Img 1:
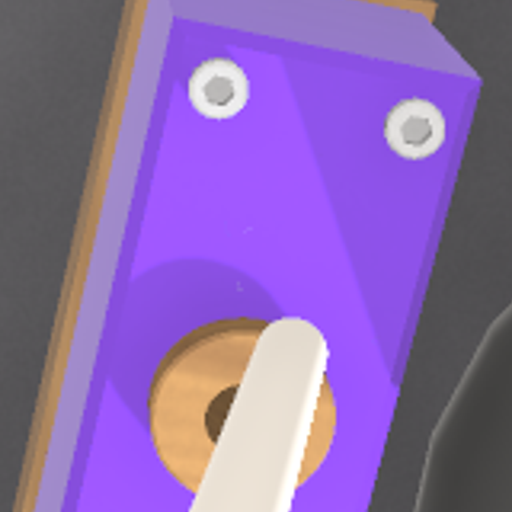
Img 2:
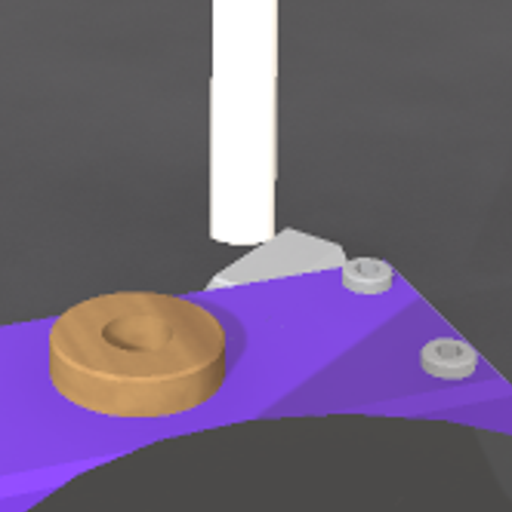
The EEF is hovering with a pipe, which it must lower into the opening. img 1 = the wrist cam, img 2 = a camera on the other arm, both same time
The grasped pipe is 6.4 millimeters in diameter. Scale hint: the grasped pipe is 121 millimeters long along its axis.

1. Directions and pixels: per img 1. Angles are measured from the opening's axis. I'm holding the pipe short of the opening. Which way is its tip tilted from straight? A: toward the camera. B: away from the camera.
B

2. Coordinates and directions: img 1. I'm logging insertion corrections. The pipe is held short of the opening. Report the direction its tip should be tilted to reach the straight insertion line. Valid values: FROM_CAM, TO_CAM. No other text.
TO_CAM

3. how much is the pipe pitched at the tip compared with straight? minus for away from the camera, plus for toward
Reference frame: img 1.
-8.0°

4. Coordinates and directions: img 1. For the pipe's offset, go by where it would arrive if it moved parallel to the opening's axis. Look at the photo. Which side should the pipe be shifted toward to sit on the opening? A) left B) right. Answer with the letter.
A

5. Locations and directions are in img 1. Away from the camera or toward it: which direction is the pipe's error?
Toward the camera.

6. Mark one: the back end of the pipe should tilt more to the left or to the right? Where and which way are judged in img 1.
right

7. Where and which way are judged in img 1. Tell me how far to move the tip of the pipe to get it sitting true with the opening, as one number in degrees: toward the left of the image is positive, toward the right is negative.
8.0°

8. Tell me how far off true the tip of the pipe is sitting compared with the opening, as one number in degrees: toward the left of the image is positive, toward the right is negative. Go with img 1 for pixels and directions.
-8.0°
